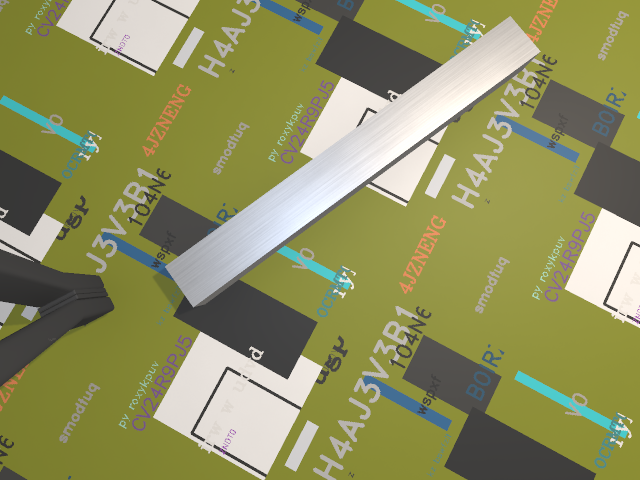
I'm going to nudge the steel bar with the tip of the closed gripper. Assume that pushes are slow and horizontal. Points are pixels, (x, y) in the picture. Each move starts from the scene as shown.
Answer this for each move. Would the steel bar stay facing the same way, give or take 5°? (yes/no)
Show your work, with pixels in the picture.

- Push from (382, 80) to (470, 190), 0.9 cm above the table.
Center of mass: (356, 161)
Looking along the push, its line passes 4.2 cm left of the center of mass.
Pushing on the left turns it clockwise.
Answer: no

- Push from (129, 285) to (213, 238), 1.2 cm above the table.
Center of mass: (356, 161)
Looking along the push, its line passes 0.1 cm left of the center of mass.
That leaves almost no lever to turn it.
Answer: yes

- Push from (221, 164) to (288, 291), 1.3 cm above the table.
Center of mass: (356, 161)
Looking along the push, its line passes 6.8 cm right of the center of mass.
Pushing on the right turns it counterclockwise.
Answer: no

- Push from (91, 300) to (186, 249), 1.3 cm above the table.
Center of mass: (356, 161)
The line of the push goes through the center of mass.
That leaves almost no lever to turn it.
Answer: yes

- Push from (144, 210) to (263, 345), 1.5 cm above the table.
Center of mass: (356, 161)
Looking along the push, its line passes 10.6 cm right of the center of mass.
Pushing on the right turns it counterclockwise.
Answer: no
